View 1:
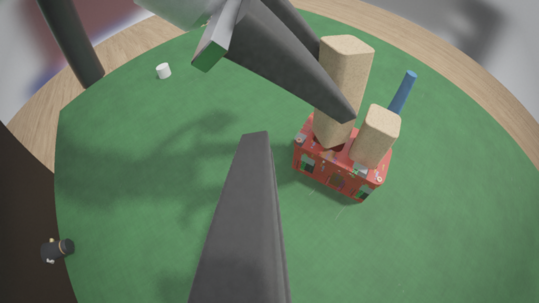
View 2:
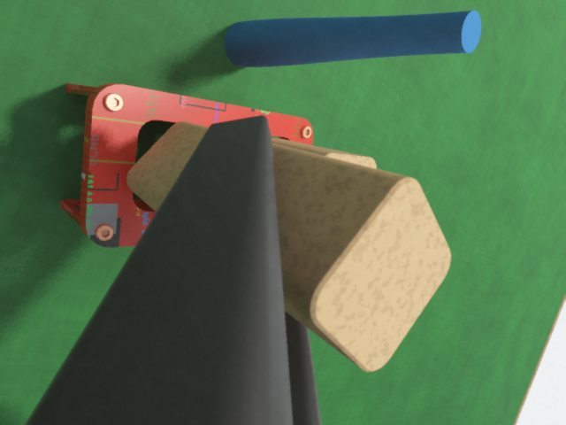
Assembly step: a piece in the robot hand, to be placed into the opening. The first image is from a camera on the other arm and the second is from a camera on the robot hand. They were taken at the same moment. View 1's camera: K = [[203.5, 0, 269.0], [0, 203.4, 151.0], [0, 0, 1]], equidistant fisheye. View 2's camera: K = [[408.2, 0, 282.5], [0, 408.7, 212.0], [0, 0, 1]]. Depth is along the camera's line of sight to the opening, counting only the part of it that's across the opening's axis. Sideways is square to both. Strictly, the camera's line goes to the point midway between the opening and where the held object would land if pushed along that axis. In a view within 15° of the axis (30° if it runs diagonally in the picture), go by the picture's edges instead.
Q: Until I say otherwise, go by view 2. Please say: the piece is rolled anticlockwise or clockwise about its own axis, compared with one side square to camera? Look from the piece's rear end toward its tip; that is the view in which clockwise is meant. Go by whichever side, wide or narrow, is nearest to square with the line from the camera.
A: clockwise

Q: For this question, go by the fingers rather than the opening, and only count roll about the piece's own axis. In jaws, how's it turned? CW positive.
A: -19°

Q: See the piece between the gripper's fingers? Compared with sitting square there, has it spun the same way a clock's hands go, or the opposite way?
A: It has spun the opposite way to a clock's hands, by 19°.

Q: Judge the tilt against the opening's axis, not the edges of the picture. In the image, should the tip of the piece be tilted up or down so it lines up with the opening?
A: down

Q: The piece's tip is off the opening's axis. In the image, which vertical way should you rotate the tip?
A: Down

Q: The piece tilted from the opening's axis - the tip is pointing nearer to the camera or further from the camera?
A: further

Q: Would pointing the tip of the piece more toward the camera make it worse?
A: No

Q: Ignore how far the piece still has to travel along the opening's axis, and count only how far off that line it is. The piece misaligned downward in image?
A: Yes

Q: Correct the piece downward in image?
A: No

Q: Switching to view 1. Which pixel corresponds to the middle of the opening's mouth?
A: [331, 135]

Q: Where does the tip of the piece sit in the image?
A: [330, 134]

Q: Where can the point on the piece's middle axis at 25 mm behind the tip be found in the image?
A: [334, 114]

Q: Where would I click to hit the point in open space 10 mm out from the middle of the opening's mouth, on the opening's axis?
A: [333, 128]

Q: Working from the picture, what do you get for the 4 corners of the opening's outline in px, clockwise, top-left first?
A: [322, 119], [350, 132], [340, 154], [310, 139]

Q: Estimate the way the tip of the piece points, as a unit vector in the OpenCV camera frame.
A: [0.07, 0.60, 0.80]

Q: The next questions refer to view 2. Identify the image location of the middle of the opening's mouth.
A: [178, 168]

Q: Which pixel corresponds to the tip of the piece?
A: [181, 176]

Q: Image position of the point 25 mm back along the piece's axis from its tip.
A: [217, 194]

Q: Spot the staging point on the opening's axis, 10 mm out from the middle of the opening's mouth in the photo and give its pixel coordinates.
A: [193, 174]

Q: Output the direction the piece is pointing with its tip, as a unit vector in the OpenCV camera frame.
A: [-0.60, -0.27, 0.76]

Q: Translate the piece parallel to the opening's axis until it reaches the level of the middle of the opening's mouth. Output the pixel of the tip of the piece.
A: [175, 173]

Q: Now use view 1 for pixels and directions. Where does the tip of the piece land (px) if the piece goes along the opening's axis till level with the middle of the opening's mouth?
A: [329, 136]

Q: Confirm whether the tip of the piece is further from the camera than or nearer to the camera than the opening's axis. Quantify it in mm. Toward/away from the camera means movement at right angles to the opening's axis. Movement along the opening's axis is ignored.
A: 1.8 mm nearer

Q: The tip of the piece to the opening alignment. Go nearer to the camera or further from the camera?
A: further

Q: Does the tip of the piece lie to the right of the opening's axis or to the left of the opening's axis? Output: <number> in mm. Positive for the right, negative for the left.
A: -1.2

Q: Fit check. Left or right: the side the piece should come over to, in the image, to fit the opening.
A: Right

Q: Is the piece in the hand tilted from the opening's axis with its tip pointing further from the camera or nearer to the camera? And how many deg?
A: 0 degrees
